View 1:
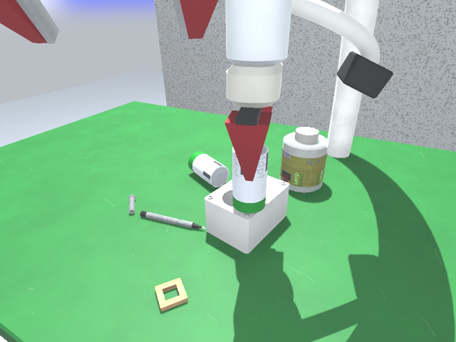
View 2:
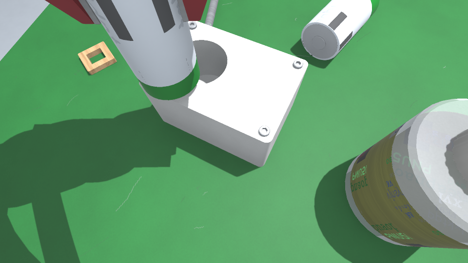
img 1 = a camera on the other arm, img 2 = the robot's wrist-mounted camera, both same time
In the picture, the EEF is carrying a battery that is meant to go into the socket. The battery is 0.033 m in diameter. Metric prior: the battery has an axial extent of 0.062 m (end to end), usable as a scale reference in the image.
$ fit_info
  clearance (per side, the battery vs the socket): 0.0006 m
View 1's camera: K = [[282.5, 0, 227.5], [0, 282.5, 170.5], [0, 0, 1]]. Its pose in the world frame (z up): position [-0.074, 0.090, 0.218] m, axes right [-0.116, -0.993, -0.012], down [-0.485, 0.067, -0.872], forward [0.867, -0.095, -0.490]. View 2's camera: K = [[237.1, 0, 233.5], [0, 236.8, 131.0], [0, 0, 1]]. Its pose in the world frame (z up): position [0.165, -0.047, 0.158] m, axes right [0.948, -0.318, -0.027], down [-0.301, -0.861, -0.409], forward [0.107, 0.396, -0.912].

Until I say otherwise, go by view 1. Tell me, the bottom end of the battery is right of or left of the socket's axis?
right
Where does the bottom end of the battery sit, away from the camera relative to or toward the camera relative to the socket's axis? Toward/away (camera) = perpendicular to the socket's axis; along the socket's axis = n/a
toward
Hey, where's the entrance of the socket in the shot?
(238, 197)
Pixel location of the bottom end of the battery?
(248, 203)
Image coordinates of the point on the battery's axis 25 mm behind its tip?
(249, 182)
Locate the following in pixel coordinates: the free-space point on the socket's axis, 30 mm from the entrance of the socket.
(238, 173)
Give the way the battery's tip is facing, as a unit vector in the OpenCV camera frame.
[0.01, 0.87, 0.49]
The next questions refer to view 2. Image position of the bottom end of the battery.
(170, 75)
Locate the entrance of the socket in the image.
(199, 61)
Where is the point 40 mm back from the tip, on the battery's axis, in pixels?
(144, 14)
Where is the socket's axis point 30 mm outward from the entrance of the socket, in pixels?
(189, 19)
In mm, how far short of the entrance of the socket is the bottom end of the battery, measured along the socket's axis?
4.3 mm
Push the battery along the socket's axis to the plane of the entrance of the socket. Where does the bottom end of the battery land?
(172, 80)
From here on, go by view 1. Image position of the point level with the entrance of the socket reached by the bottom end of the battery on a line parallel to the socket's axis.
(248, 207)
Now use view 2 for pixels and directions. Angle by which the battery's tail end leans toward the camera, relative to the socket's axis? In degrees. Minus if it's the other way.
-0.1
